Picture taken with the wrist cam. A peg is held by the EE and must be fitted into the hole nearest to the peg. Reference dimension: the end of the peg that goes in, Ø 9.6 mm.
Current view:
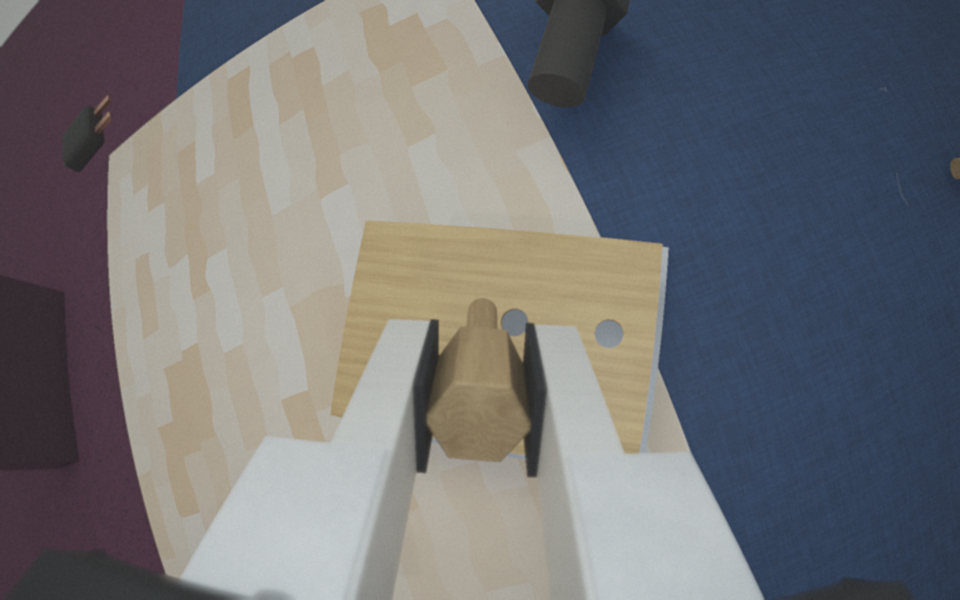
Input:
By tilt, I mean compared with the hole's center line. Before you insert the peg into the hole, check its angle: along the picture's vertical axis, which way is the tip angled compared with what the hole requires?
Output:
Up
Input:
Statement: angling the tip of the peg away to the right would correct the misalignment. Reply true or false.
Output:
true
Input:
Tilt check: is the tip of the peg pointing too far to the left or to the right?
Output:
left
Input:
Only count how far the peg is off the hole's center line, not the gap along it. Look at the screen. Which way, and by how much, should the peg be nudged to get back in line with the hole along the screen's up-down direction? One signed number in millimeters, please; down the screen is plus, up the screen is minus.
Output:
+2.1 mm
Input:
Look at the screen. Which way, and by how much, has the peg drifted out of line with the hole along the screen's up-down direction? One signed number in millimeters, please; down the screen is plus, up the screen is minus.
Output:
-2.1 mm
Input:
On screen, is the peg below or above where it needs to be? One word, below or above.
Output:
above
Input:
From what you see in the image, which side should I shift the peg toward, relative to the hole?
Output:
The right
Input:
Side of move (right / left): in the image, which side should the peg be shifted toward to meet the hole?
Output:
Right
